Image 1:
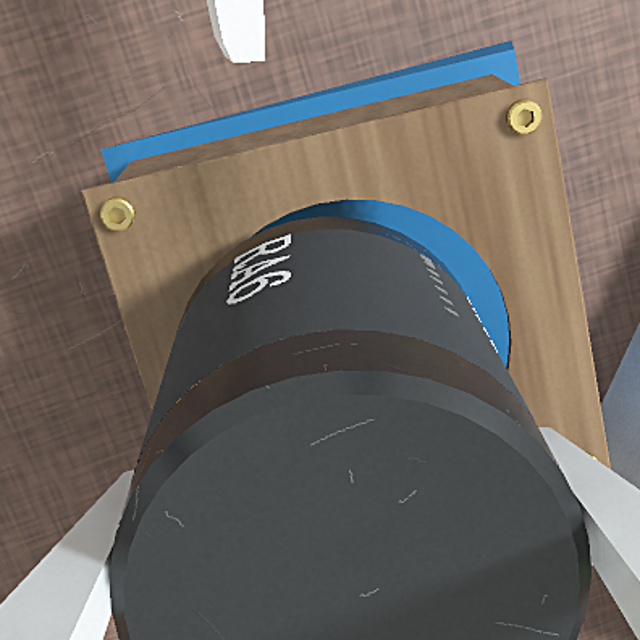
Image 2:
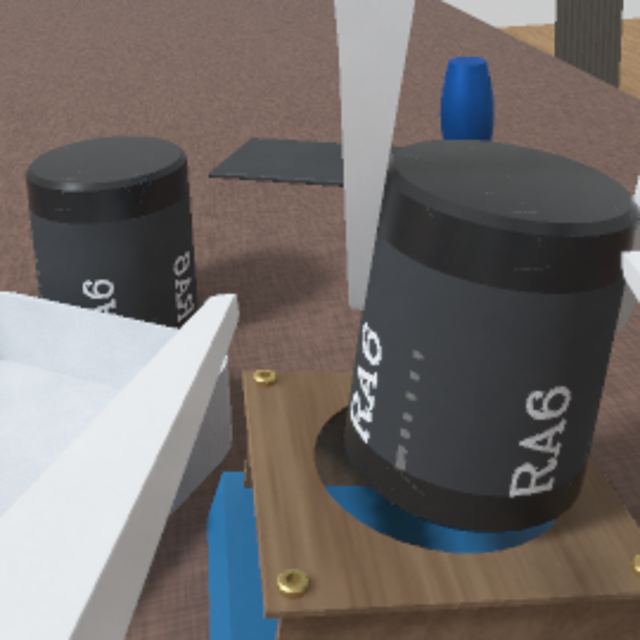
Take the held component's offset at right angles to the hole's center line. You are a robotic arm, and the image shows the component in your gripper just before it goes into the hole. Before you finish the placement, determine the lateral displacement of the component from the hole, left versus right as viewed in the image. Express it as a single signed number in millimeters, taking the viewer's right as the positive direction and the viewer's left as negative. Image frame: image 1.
-5.1 mm
